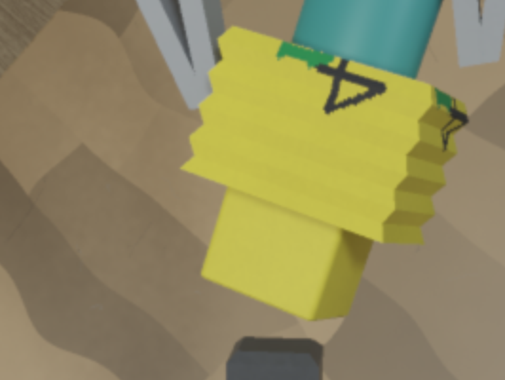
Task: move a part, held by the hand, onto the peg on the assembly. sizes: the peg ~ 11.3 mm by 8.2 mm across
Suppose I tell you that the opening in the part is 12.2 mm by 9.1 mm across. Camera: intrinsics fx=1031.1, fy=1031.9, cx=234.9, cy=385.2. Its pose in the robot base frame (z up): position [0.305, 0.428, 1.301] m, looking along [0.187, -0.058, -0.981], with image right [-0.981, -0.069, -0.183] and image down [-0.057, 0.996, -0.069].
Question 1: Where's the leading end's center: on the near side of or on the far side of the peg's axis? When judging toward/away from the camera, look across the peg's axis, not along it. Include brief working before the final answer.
Leading end at [274, 296], peg at [275, 344]
Gap along the axis ≈ 5.7 mm
Pushed straight on, it lands at [274, 341]
Its miss has a component of 3.6 px to the far side
Scale that way ≈ 2.54 px/mm
Offset = 3.6 / 2.54 = 1.4 mm
Final answer: far side

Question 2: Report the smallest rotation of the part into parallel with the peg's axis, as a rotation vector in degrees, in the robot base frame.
[-8, 7, 15]

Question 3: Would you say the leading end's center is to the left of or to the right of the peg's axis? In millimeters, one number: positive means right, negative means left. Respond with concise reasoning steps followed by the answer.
Leading end at [274, 296], peg at [275, 344]
Gap along the axis ≈ 5.7 mm
Pushed straight on, it lands at [274, 341]
Its miss has a component of 0.8 px left
Scale that way ≈ 8.03 px/mm
Offset = 0.8 / 8.03 = 0.1 mm
Final answer: -0.1

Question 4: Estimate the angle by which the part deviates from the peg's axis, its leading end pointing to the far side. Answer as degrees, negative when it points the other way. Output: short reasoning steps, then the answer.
If it were straight, the part would be seen about 74° from end-on
It's seen about 80° from end-on
Its tail end leans 80 - 74 = 6° to the far side, so its leading end points to the near side
Final answer: -6

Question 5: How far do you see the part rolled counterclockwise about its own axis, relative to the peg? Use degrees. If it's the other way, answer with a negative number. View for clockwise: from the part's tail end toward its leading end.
-20

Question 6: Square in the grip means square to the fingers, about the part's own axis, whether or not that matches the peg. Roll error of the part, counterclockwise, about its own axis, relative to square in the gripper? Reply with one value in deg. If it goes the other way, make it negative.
-11

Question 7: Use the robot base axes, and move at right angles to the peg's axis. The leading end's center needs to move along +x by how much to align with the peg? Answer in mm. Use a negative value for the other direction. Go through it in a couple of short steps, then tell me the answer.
Move right ≈ 0.1 mm, along [-0.99, -0.07, -0.14]
Move to the far side ≈ -1.4 mm, along [0.16, -0.41, -0.90]
x: 0.1 × -0.99 + -1.4 × 0.16 = -0.3 mm
Final answer: -0.3

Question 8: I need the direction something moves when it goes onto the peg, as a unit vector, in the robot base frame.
[0.00, 0.91, -0.42]

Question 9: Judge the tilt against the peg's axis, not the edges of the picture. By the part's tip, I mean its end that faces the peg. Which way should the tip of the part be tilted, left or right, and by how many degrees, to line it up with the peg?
Right, 18 degrees

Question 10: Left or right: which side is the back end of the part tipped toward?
Right

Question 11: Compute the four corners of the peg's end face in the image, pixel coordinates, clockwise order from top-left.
[243, 336], [312, 338], [309, 353], [237, 350]

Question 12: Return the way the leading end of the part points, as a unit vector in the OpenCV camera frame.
[-0.30, 0.92, 0.26]

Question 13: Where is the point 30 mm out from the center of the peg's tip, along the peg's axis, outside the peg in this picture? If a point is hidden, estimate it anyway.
[275, 94]
